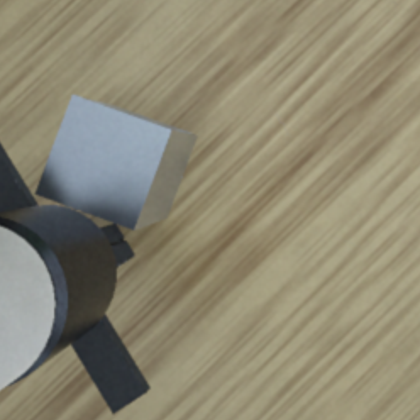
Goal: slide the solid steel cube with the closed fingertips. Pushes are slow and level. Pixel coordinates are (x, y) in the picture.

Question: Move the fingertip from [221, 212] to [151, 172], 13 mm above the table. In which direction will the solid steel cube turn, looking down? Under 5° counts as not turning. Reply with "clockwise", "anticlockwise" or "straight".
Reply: straight
